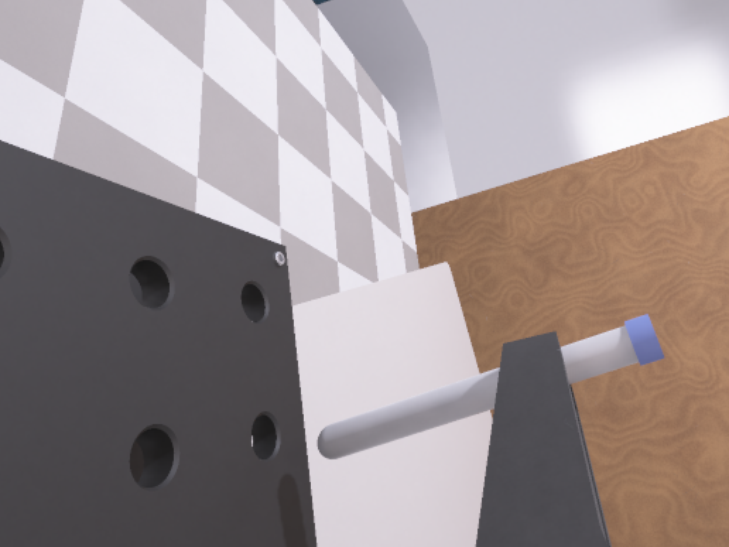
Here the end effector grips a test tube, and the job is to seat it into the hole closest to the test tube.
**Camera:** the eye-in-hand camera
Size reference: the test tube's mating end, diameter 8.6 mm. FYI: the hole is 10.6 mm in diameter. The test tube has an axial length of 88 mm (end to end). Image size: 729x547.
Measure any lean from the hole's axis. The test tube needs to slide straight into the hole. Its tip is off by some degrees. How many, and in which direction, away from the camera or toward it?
4 degrees, away from the camera.
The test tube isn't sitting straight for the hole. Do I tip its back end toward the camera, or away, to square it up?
Away
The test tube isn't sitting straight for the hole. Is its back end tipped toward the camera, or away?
Toward
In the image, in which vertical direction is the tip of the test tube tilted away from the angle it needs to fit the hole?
Down
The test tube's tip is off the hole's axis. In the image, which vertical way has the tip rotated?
Down
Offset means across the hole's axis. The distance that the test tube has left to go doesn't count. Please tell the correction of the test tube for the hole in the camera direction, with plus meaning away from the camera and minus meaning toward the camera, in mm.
-5.0 mm
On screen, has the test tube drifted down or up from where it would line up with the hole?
Down
